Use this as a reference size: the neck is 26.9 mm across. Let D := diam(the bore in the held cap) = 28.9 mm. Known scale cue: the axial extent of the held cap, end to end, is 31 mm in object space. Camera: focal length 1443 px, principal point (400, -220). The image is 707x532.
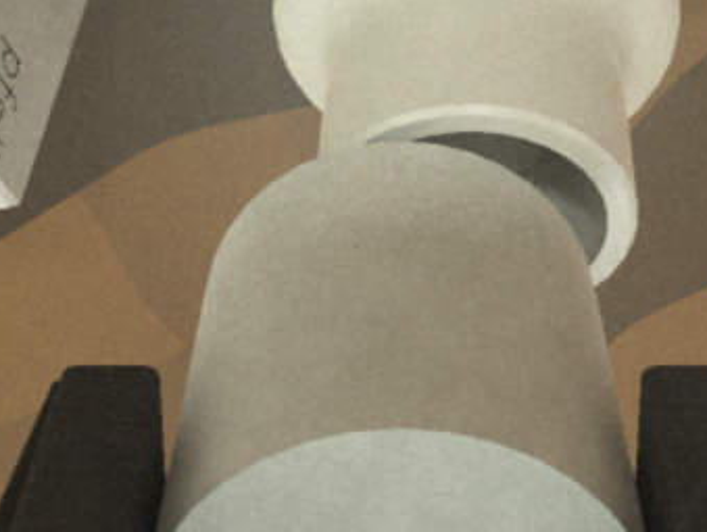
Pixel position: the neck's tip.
(473, 224)

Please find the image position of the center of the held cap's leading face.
(400, 312)

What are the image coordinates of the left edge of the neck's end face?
(318, 217)

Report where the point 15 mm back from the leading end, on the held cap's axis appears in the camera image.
(400, 448)

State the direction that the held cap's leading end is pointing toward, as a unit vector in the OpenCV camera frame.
[0.00, -0.28, 0.96]

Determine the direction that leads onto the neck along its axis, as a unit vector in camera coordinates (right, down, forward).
[0.05, -0.56, 0.83]

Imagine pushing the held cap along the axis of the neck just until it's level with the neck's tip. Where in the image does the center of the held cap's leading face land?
(403, 249)

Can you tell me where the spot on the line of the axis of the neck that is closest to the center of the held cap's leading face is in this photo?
(473, 287)

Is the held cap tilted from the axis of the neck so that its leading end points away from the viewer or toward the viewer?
Away

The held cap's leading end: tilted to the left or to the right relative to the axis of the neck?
Left

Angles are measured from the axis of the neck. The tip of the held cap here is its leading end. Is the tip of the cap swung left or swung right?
It's swung left.

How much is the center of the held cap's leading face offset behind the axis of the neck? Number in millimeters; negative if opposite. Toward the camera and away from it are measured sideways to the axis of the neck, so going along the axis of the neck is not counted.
3.6

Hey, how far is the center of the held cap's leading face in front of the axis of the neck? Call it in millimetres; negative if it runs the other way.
-3.6
